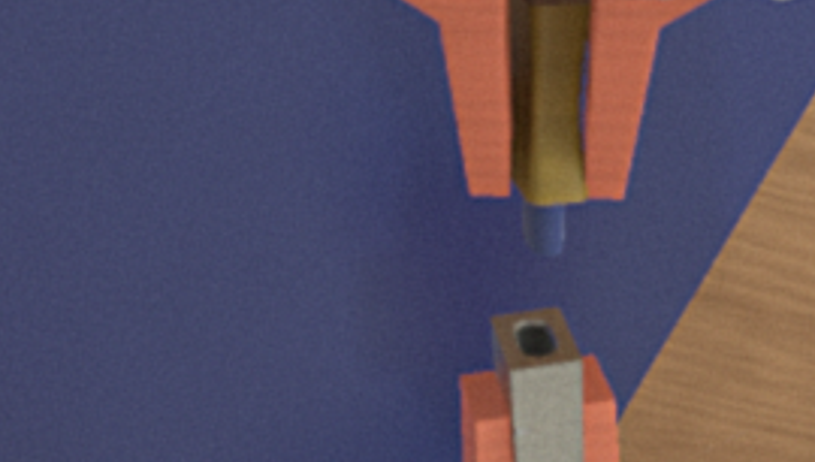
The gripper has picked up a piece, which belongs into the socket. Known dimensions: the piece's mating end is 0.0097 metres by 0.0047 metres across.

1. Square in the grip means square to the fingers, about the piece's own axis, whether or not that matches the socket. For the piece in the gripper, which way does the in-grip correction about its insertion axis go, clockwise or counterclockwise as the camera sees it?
clockwise

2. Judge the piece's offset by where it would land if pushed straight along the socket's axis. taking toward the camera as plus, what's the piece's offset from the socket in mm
-4.0 mm

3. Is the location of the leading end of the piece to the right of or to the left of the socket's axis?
right

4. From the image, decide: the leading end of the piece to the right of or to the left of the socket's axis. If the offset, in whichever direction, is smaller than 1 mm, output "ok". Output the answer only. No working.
right

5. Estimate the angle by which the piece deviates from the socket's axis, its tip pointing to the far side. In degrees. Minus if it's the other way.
-3

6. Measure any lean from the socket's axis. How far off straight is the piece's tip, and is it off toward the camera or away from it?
3°, toward the camera

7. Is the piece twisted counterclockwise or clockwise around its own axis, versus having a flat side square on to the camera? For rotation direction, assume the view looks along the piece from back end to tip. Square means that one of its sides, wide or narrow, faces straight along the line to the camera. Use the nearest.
counterclockwise

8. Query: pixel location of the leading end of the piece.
[542, 243]

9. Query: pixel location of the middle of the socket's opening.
[535, 337]

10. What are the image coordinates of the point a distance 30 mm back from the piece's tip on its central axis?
[546, 32]

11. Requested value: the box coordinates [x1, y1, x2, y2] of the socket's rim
[515, 321, 554, 355]

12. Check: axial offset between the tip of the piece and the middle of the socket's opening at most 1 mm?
no

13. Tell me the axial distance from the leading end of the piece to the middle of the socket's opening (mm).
13.7 mm

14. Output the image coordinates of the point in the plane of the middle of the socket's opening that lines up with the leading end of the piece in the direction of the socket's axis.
[546, 323]
